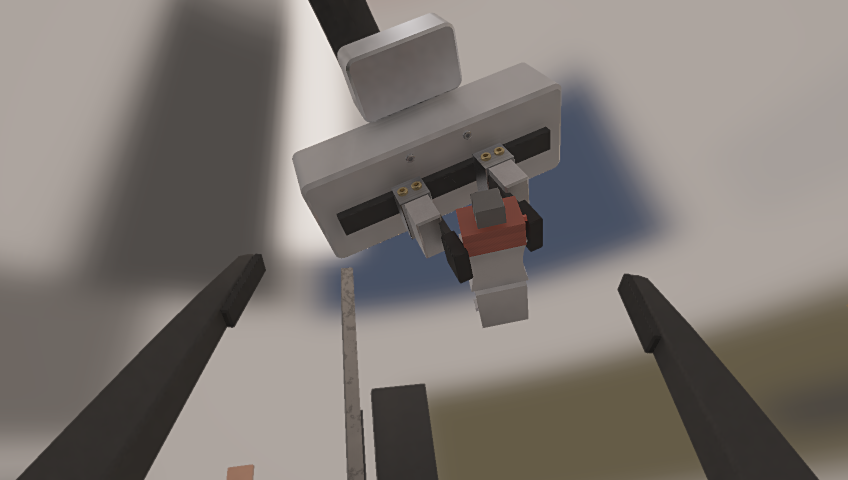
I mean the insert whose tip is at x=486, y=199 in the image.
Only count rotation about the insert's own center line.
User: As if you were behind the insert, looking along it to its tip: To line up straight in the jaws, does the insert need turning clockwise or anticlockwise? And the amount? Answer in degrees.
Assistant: clockwise, 15 deg
